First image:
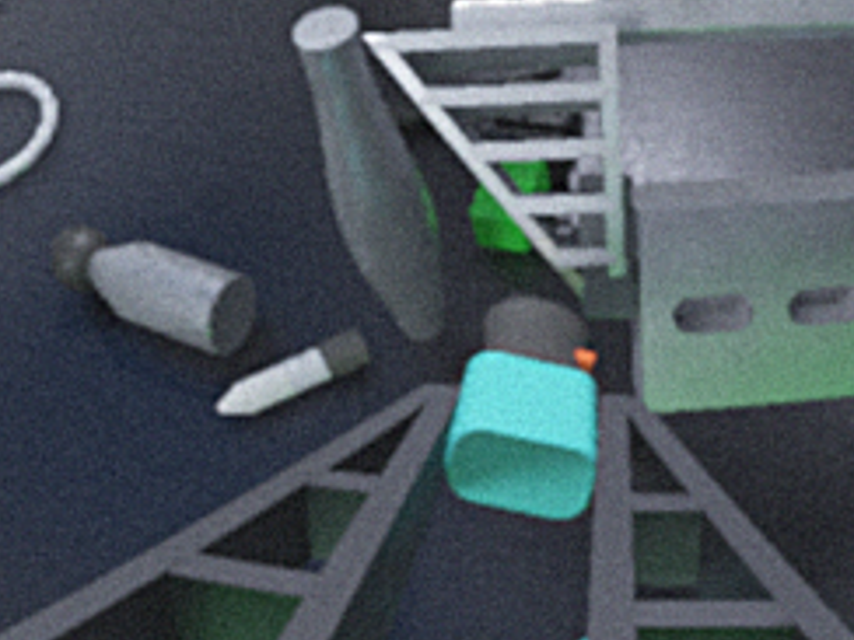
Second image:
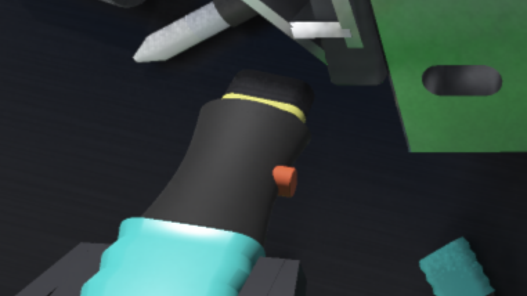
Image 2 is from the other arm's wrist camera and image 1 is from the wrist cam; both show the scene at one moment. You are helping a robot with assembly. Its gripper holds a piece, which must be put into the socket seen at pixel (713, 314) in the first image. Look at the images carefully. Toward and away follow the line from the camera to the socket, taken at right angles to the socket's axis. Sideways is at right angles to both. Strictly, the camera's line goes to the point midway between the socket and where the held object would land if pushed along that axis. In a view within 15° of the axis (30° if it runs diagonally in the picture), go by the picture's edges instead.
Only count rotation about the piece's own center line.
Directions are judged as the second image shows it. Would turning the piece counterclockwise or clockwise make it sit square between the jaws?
Counterclockwise
